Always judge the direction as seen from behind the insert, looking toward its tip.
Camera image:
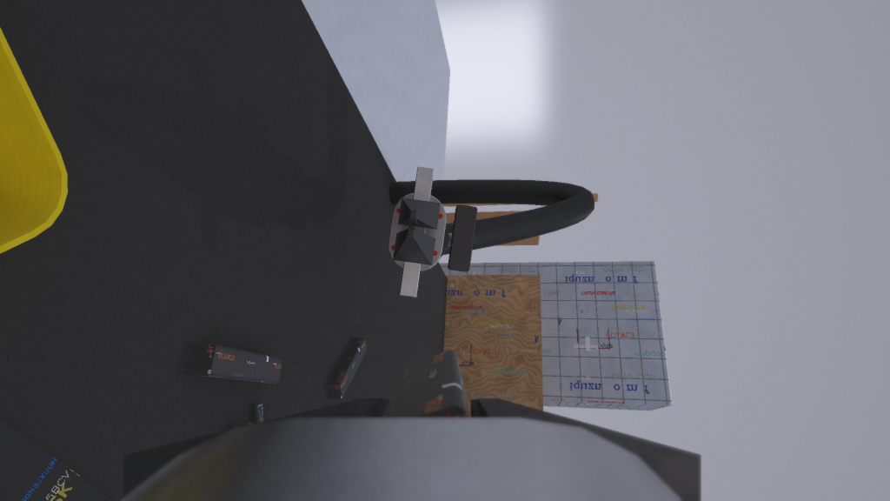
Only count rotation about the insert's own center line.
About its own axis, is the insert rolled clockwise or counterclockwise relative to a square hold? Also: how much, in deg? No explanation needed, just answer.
counterclockwise, 15°
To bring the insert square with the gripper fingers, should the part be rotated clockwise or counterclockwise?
clockwise
